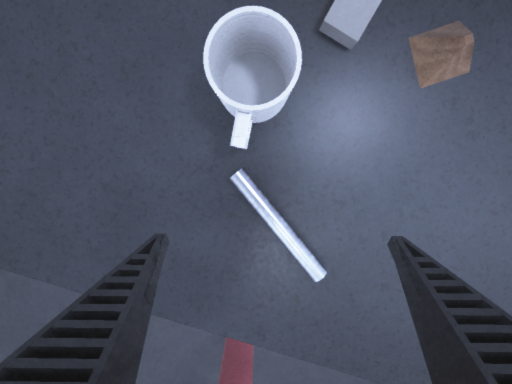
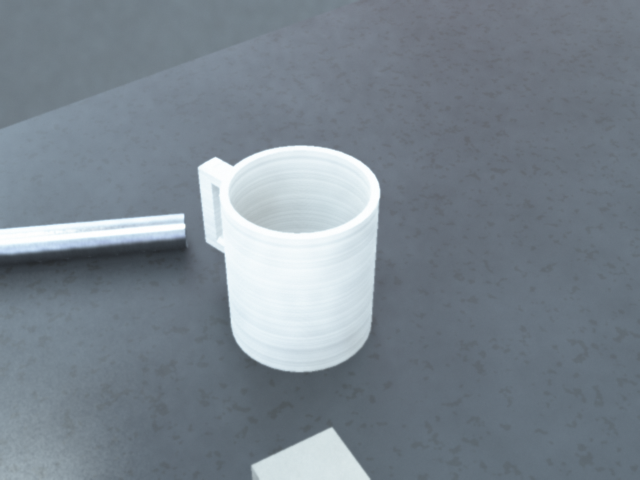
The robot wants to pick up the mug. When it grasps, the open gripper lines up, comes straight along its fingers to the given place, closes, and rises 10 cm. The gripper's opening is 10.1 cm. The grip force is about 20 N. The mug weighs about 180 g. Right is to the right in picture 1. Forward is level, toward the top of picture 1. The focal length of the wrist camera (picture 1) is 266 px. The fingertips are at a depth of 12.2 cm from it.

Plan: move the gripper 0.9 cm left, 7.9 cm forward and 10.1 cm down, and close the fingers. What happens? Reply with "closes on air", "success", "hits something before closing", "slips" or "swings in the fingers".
success

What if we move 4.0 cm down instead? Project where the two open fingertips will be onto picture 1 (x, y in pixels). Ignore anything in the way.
(190, 217) and (356, 218)

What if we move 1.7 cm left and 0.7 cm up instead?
(124, 242) and (358, 245)
